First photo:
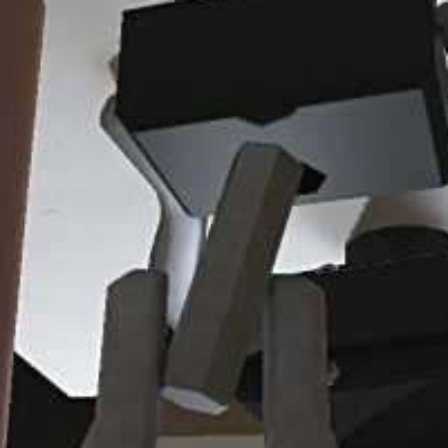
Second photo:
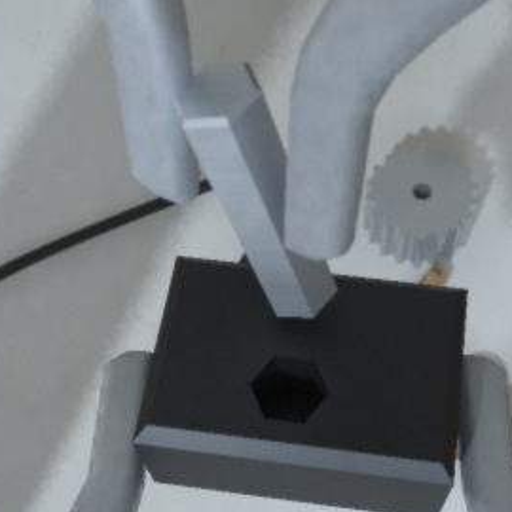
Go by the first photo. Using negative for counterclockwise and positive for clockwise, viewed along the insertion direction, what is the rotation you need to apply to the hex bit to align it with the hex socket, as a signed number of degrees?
-2.4°

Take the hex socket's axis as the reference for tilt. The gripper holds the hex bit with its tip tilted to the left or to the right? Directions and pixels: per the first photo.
The tip is tilted to the right.

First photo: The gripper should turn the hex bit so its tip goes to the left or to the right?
So the tip goes to the left.

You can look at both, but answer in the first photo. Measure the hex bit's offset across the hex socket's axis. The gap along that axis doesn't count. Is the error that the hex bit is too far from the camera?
No

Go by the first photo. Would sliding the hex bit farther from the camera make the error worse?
No

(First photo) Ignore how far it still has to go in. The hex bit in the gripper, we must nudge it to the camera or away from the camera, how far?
Away from the camera, 11 mm.

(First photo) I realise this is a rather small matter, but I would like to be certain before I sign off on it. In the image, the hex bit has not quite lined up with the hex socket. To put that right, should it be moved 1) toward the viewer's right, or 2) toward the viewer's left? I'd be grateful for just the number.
1

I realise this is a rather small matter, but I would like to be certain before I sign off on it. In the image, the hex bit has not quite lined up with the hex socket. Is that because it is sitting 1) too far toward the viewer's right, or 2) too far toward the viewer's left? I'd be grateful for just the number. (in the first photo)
2

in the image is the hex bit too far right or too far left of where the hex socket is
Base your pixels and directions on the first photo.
too far left
